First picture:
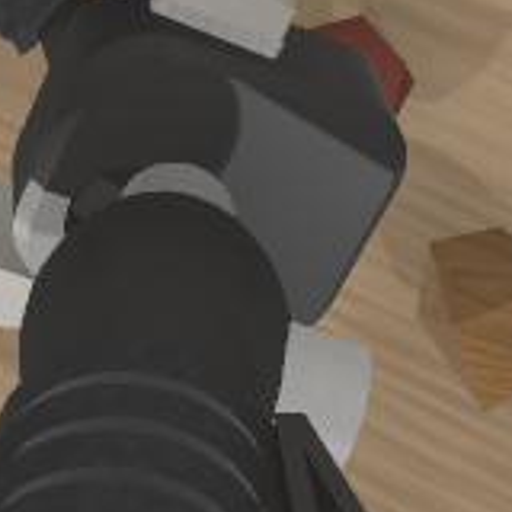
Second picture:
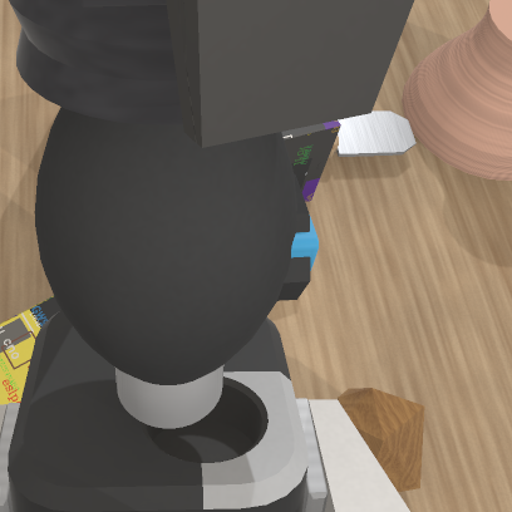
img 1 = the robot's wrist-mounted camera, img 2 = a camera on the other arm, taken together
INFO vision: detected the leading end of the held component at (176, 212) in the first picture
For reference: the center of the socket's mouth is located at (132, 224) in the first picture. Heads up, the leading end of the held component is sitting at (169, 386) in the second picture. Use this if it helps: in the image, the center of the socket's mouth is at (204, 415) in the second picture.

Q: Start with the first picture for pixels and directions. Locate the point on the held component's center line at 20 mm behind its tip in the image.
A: (161, 308)

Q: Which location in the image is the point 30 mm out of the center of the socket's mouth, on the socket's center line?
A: (154, 400)

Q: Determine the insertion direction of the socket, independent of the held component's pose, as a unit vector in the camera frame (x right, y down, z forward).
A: [-0.05, -0.46, 0.89]

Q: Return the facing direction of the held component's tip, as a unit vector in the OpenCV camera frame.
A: [0.12, -0.38, 0.92]

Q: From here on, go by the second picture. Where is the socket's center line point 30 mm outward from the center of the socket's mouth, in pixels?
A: (211, 190)

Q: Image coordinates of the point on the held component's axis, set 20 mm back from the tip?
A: (168, 266)

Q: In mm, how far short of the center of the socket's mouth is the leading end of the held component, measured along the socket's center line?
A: 1.5 mm

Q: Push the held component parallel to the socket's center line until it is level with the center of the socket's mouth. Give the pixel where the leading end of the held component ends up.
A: (169, 396)

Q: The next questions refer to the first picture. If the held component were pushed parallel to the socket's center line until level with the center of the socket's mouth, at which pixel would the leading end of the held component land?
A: (175, 204)

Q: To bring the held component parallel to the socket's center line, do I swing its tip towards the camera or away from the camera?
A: Towards

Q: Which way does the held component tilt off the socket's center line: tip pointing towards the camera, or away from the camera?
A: Away

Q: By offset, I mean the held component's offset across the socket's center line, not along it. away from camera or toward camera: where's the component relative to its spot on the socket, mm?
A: toward camera, 1.8 mm

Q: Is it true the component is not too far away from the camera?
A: Yes

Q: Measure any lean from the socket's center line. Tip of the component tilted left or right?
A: Right

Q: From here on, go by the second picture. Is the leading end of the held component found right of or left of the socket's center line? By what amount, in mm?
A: 4.3 mm left

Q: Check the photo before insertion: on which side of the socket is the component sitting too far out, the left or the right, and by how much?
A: The left, 4.3 mm
